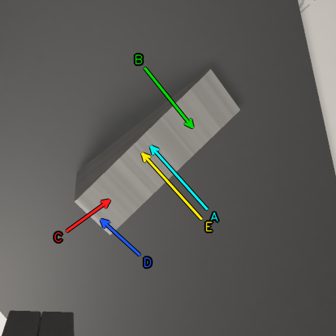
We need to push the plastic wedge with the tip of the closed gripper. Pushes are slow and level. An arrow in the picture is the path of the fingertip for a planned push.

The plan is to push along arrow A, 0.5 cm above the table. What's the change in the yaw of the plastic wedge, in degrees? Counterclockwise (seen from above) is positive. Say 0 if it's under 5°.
32
